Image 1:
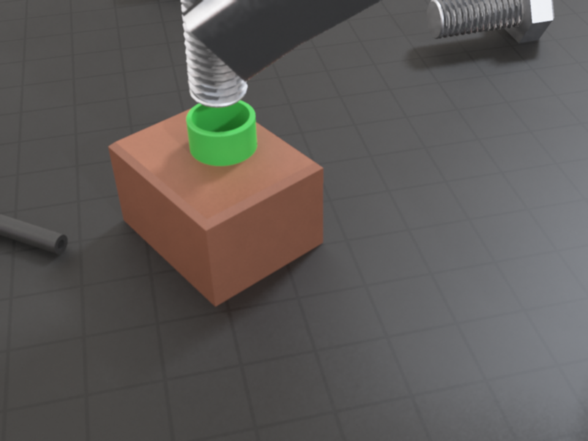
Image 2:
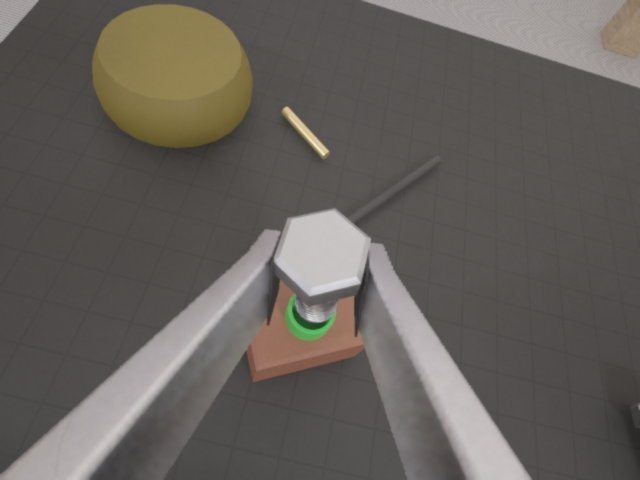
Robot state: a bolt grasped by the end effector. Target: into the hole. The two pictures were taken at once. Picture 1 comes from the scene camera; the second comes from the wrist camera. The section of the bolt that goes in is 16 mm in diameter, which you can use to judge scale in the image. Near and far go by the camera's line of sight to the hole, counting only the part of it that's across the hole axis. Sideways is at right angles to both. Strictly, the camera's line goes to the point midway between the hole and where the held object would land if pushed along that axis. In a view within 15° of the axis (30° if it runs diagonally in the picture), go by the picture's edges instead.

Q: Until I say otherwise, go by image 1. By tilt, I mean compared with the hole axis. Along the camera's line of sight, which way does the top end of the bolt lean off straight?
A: Toward the camera

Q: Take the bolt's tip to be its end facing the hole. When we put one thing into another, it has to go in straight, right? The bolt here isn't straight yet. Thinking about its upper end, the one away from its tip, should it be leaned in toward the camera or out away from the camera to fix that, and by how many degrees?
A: Out away from the camera, 7.5 degrees.

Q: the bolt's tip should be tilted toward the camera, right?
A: yes
